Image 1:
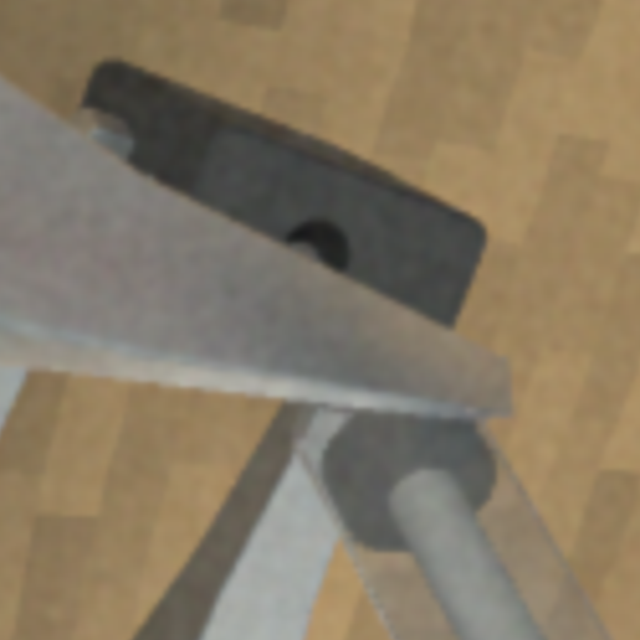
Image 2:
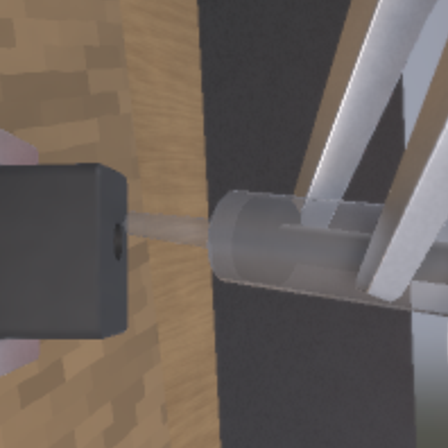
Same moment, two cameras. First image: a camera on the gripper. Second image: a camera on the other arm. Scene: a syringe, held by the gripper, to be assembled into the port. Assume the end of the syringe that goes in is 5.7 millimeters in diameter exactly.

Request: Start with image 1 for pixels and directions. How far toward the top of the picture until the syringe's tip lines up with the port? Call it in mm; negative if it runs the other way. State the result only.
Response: -1.0
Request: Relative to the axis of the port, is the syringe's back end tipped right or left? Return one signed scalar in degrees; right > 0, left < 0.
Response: -4
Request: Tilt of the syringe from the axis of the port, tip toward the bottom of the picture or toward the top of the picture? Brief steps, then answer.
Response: Tip at (293, 260)
30 mm back along its center line: (408, 469)
If it were straight, that would be at (430, 347)
The difference has a component of 126.9 px toward the bottom of the picture
At about 10.37 px/mm, that's 126.9 / 10.37 = 12.2 mm
Its back end leans asin(12.2 / 30) = 24° that way, so its tip points toward the top of the picture
Final answer: Up
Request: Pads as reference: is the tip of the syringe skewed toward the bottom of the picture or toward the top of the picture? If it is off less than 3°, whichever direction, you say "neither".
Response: Up
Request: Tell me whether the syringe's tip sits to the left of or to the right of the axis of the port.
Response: Left
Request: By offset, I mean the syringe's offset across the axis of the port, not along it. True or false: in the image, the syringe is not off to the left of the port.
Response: False
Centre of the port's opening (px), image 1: (315, 255)
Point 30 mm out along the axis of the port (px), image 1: (453, 340)
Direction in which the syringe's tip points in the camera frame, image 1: [-0.47, -0.73, 0.50]
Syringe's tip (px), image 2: (130, 223)
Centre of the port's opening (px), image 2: (118, 241)
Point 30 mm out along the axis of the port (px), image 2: (270, 240)
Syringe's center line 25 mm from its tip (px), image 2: (241, 237)
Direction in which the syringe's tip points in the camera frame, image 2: [-0.81, -0.14, 0.56]
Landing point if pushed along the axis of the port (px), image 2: (117, 223)
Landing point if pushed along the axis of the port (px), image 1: (281, 253)
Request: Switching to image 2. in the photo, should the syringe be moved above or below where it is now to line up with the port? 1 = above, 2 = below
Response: 2
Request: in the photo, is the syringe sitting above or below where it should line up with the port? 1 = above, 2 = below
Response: 1
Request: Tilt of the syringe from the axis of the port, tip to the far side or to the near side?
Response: Far side
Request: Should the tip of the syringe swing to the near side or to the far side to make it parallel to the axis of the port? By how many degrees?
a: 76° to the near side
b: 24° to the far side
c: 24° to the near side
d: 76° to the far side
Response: c
